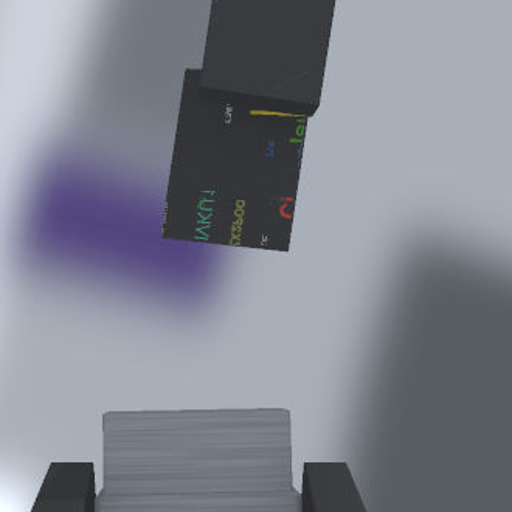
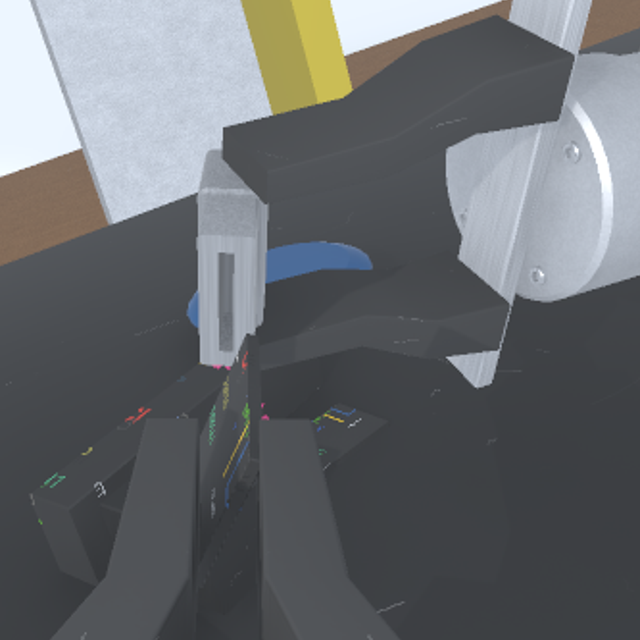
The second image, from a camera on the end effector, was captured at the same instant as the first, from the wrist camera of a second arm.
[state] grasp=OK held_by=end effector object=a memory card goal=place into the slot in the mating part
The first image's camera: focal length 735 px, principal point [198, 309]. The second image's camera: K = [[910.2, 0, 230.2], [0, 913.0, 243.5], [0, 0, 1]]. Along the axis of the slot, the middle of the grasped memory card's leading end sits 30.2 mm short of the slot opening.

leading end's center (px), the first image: [223, 244]
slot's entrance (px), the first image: [196, 411]
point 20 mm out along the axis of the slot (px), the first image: [194, 301]
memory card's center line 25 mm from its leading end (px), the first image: [242, 109]
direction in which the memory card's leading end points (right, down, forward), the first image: [-0.15, 0.99, -0.02]
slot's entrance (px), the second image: [226, 304]
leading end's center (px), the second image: [226, 391]
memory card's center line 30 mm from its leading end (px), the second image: [225, 515]
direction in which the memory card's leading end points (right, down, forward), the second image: [0.00, -0.43, 0.90]
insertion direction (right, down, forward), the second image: [0.07, -0.57, 0.82]
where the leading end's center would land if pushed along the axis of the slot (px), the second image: [238, 283]
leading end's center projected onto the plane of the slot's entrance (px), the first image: [226, 411]
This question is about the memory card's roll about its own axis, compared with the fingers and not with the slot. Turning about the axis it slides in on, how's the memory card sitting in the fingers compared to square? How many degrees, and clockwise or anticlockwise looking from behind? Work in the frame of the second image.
20 degrees clockwise
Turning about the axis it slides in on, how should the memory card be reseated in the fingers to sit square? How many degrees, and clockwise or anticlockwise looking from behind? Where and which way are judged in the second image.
20 degrees anticlockwise
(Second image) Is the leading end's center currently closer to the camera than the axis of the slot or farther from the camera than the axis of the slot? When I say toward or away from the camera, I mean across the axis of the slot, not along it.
closer
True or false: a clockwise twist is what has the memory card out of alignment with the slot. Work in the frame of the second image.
True
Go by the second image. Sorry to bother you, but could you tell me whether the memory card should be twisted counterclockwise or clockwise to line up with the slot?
Counterclockwise
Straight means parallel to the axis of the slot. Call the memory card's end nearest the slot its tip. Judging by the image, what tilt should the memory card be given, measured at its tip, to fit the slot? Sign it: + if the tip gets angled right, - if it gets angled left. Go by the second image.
3°
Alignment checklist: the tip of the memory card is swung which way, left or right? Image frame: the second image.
left
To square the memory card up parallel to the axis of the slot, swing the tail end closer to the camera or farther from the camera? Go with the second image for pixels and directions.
farther
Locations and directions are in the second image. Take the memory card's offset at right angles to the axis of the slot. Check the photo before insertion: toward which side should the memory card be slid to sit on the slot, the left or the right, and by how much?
The left, 2 mm
